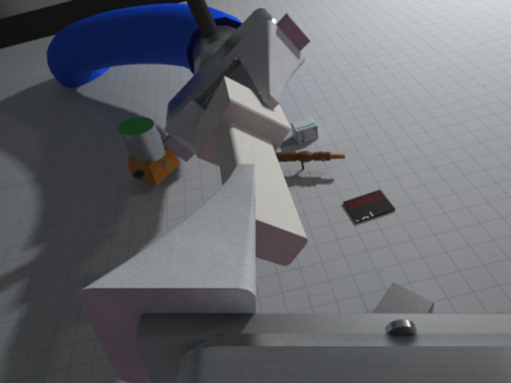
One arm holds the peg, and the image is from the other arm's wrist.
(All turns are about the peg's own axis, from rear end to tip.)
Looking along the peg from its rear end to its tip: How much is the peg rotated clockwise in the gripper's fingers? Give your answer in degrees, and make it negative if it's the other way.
16
